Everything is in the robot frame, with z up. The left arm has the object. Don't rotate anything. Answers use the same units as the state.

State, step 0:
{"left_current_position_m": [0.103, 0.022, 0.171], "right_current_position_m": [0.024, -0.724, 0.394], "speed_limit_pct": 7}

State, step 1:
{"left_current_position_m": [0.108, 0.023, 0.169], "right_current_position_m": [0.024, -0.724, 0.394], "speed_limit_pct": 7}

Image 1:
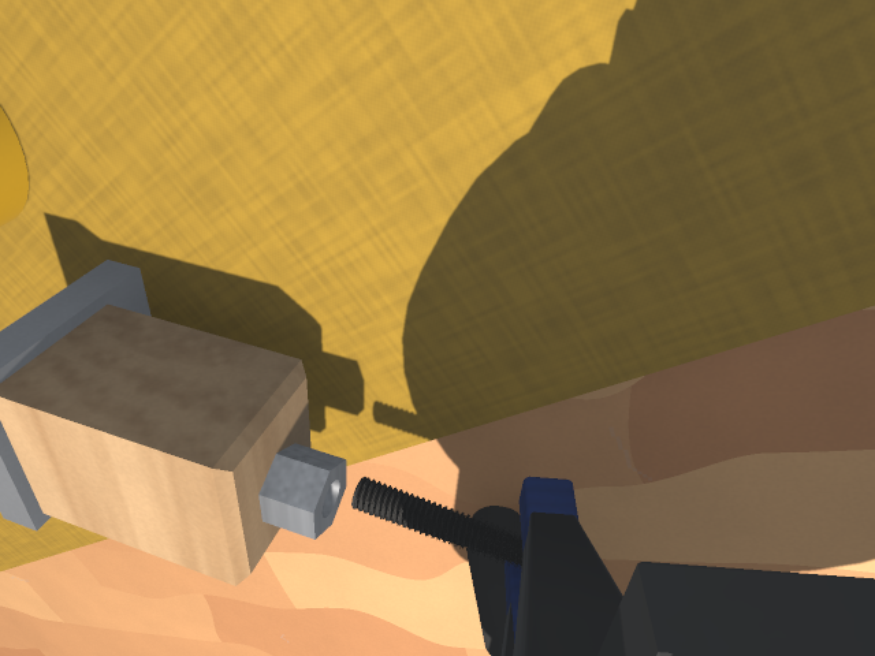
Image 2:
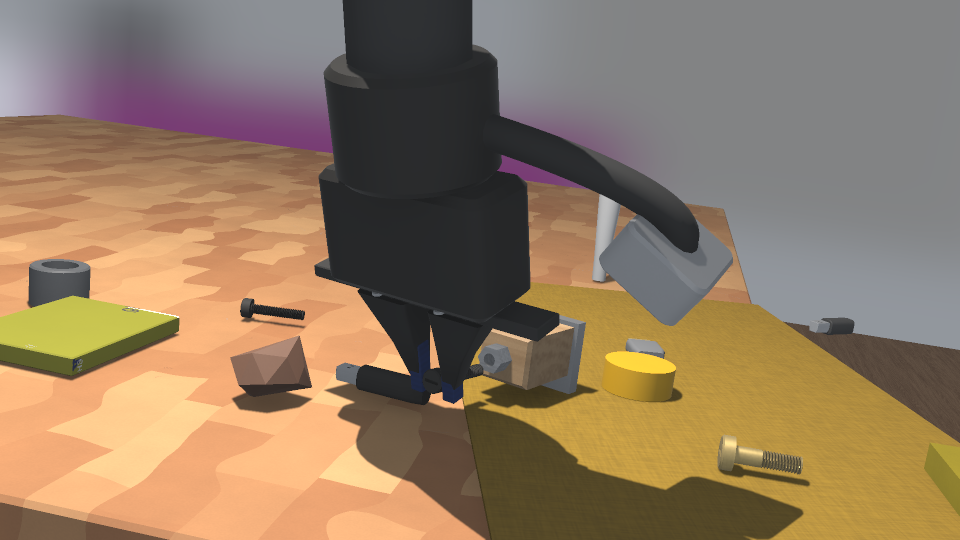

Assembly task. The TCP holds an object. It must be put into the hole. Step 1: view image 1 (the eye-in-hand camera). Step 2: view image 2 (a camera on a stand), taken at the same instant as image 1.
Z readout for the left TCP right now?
0.169
